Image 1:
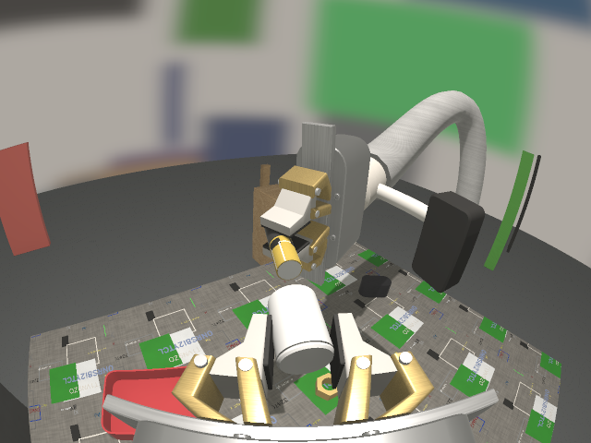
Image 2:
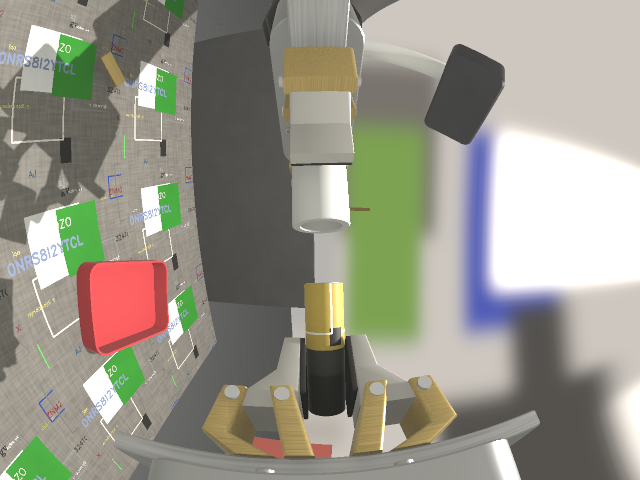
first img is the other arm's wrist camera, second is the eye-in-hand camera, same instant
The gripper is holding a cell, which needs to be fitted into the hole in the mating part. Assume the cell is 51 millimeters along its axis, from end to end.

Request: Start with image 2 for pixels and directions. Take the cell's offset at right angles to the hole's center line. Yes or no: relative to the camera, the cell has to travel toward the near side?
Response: No

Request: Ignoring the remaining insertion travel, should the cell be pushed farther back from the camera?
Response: Yes.

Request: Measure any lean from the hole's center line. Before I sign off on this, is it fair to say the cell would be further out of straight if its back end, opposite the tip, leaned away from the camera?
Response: Yes

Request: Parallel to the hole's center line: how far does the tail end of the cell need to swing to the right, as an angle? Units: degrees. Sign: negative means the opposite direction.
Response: 0
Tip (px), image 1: (289, 270)
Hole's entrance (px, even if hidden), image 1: (291, 301)
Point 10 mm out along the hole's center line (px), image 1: (288, 286)
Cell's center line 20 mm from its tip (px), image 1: (282, 248)
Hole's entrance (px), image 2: (321, 226)
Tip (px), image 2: (323, 282)
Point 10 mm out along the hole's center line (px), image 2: (322, 251)
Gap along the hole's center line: 22.1 mm
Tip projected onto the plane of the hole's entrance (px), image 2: (321, 224)
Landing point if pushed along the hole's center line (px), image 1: (297, 300)
